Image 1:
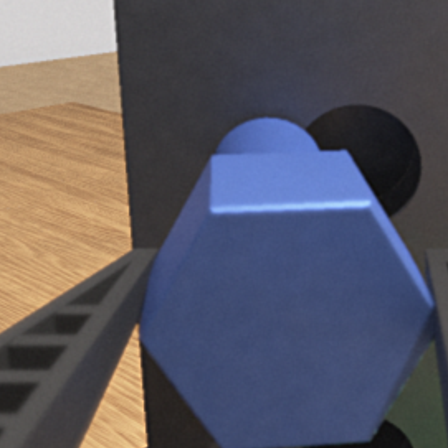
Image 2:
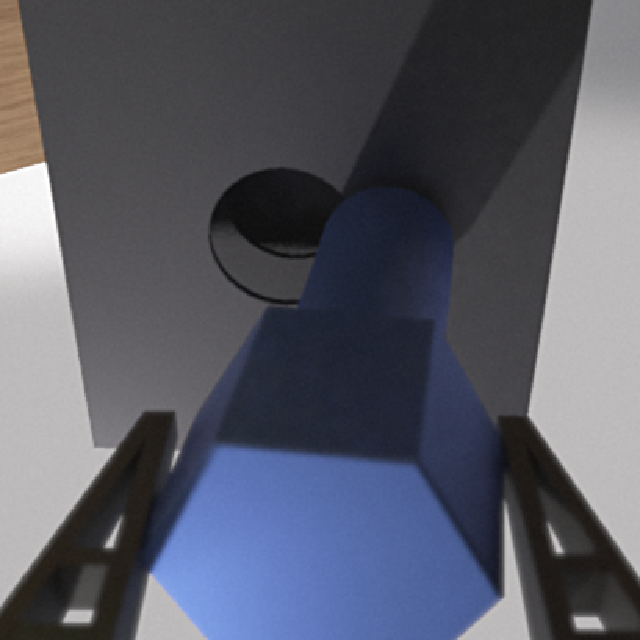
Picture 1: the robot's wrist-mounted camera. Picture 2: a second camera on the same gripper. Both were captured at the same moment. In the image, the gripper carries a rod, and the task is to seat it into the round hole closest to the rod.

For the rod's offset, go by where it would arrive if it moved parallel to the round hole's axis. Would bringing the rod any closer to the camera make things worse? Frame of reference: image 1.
No
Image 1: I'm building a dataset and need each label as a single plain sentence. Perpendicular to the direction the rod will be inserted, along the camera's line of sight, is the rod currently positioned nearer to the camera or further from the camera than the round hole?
It is positioned further from the camera.
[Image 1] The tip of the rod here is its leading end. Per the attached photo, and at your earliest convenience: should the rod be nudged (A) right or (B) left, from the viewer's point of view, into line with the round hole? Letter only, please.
A
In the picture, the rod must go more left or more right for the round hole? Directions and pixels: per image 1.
More right
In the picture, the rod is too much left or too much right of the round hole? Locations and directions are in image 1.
Too much left
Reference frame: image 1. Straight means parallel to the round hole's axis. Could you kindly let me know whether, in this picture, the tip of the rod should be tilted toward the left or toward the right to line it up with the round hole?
The tip should be tilted toward the right.
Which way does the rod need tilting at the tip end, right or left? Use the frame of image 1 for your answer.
Right
